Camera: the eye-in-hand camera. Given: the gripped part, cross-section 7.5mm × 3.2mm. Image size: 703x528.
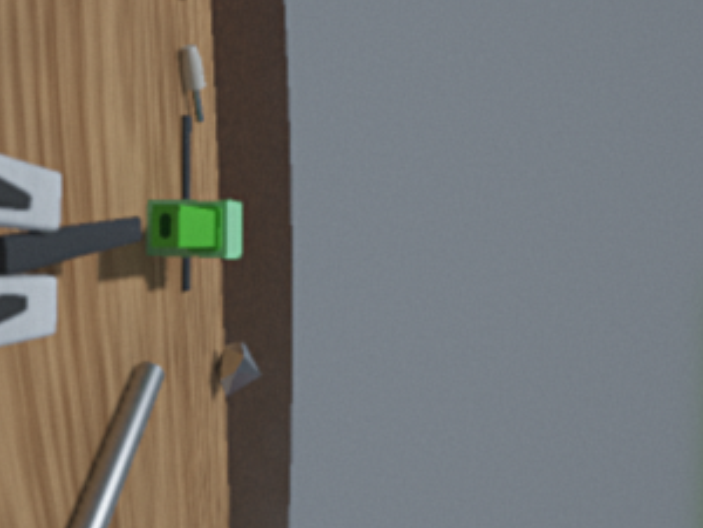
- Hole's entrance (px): x=165, y=225
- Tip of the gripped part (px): x=136, y=228
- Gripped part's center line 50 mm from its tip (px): x=70, y=242
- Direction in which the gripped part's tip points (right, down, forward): [0.20, -0.09, 0.98]
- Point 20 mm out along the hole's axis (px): x=141, y=224
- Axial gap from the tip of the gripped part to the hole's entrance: 24.4 mm
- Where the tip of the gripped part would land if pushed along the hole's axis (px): x=165, y=230

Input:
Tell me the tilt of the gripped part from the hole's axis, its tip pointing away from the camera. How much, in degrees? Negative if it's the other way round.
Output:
7

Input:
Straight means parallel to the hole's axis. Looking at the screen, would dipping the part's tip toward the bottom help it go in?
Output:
Yes

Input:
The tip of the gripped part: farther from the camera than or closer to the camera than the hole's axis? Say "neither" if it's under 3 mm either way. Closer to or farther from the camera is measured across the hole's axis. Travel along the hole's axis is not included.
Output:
neither
